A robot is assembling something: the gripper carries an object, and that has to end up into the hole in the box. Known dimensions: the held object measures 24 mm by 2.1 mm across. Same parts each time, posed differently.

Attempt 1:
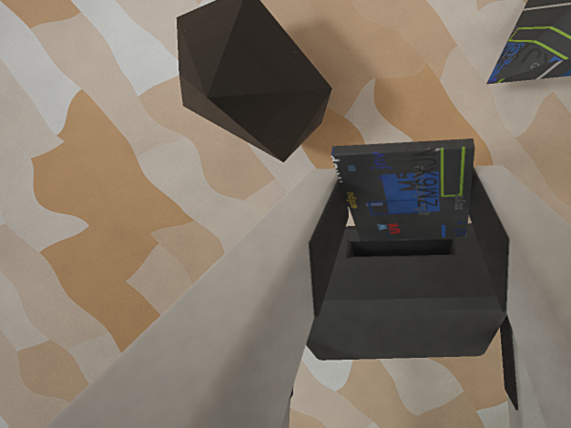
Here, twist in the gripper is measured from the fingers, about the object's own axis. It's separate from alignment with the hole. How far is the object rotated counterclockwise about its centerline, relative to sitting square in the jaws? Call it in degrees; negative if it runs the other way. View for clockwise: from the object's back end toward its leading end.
0
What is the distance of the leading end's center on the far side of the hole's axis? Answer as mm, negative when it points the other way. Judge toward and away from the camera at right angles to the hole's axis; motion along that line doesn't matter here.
-2
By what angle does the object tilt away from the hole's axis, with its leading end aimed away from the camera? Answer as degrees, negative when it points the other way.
0
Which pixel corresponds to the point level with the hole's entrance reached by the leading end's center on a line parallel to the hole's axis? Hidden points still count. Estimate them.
(413, 252)

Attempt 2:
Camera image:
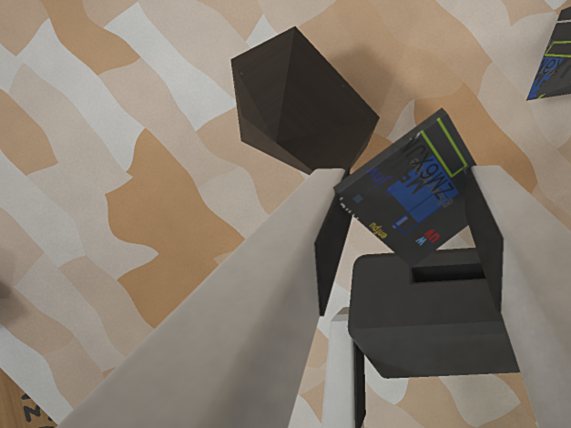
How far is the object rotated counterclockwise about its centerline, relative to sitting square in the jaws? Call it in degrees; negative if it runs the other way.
26
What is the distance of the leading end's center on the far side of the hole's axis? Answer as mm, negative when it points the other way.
1
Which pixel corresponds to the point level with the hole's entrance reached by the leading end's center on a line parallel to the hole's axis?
(454, 266)

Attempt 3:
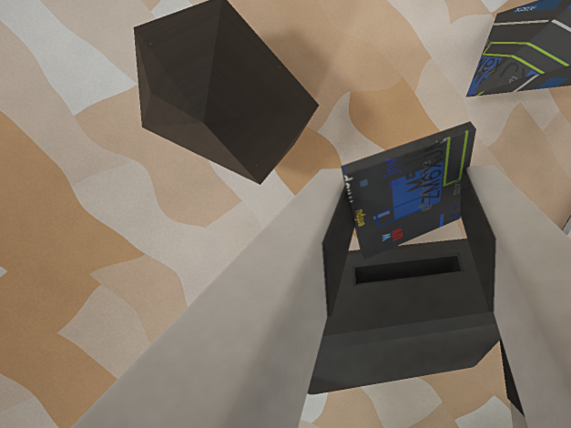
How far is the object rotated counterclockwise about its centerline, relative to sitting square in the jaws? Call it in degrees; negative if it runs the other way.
23
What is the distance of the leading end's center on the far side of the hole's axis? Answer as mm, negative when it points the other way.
3
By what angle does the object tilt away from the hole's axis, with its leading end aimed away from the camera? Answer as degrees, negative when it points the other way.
2
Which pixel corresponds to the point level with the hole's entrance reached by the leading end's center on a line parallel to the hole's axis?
(407, 257)

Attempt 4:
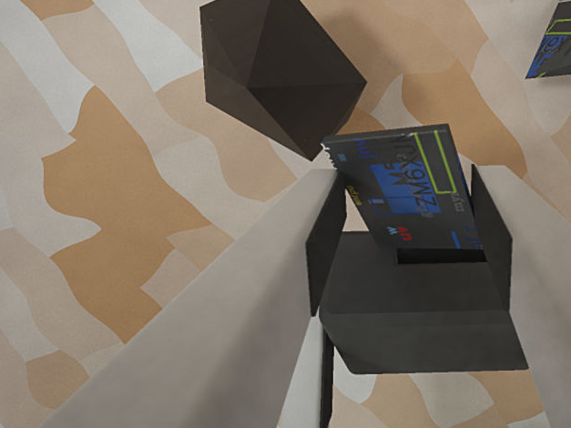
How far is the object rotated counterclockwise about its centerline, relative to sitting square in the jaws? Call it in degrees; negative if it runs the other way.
-14
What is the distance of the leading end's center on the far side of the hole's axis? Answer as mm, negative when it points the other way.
-1
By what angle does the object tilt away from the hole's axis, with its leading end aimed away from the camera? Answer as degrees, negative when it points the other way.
-9
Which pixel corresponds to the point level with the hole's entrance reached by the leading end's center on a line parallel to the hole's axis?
(428, 253)

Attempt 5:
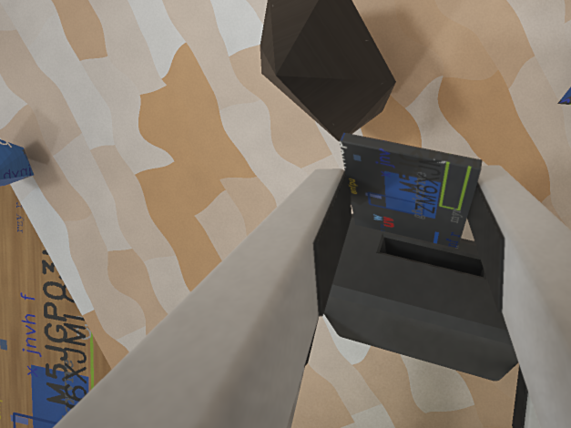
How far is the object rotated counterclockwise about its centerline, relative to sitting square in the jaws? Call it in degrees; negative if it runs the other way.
-14
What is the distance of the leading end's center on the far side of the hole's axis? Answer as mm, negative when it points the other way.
1
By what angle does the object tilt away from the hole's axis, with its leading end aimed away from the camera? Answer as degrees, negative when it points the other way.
0
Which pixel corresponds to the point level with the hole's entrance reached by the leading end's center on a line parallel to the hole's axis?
(407, 249)

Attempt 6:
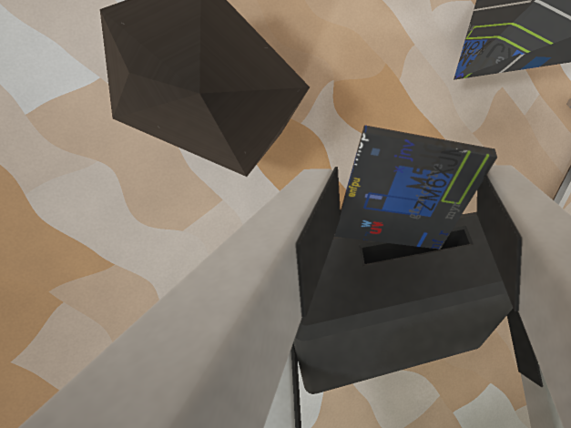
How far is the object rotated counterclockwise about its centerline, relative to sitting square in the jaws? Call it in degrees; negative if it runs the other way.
1
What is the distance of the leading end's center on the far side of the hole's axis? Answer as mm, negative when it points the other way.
-3
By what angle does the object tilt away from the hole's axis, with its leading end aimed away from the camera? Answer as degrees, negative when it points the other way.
-4
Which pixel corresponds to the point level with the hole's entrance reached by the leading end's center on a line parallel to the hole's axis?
(386, 249)

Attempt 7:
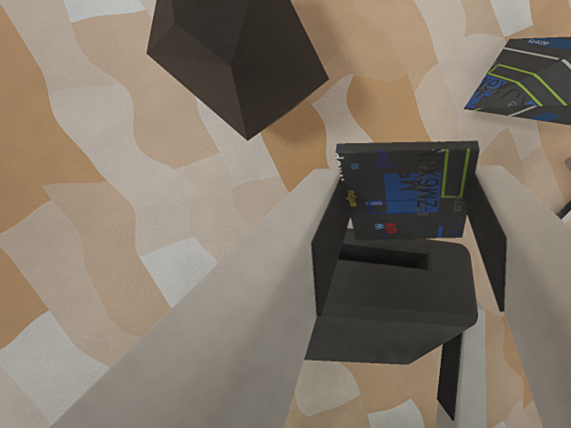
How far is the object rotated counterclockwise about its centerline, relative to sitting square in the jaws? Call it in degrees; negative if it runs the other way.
0
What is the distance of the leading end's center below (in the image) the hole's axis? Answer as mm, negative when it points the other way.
0
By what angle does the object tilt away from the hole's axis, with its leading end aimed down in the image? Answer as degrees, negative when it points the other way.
1
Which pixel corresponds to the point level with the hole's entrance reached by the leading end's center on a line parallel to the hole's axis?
(391, 258)

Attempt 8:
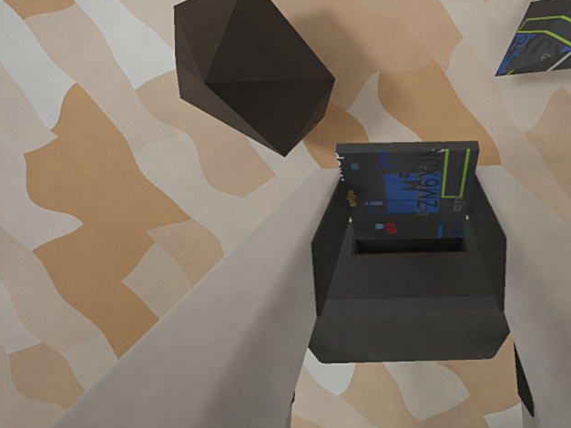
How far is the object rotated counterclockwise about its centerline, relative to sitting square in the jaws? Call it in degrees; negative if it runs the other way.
0
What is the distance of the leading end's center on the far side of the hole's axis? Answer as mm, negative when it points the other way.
0
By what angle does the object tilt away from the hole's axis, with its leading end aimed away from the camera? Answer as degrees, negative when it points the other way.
0
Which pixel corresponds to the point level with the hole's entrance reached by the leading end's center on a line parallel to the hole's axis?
(409, 243)
